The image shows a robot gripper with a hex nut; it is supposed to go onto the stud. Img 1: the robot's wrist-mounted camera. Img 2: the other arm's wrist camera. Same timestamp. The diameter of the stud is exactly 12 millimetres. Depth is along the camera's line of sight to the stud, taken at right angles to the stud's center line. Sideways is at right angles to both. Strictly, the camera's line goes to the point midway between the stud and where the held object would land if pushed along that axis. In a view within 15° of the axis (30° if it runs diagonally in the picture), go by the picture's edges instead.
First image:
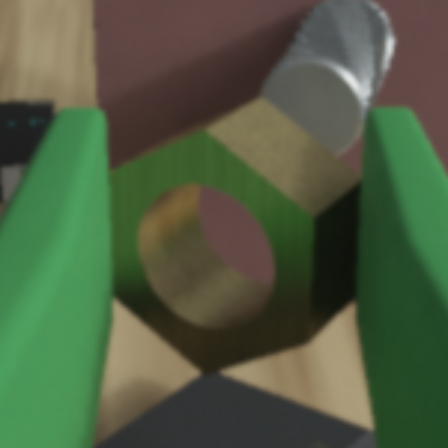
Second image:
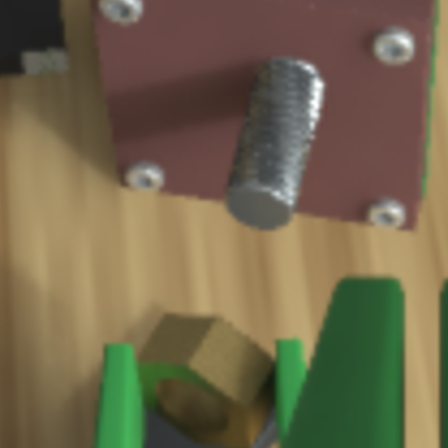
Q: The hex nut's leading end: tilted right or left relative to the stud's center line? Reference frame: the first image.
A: Right
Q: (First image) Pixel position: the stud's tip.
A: [311, 111]
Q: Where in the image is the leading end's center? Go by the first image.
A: [260, 216]
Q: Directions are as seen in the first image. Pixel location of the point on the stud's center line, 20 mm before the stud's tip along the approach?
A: [276, 181]
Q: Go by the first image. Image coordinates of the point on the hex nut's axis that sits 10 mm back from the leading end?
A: [206, 257]
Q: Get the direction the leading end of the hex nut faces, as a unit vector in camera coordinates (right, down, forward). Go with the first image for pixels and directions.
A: [0.47, -0.35, 0.81]
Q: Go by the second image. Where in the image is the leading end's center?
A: [222, 355]
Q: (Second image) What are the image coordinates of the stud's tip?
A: [258, 209]
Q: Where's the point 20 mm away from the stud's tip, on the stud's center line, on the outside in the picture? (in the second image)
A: [233, 310]
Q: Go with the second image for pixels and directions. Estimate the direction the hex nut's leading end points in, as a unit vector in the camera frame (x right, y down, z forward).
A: [0.41, -0.77, 0.49]
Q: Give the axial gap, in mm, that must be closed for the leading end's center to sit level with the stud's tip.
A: 29 mm
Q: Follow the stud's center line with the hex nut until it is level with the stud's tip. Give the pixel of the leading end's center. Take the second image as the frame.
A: [259, 208]
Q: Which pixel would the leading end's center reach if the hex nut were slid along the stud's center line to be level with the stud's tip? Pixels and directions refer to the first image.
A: [312, 110]
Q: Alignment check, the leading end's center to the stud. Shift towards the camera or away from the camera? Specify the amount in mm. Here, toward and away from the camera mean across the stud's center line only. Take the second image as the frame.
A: 0 mm
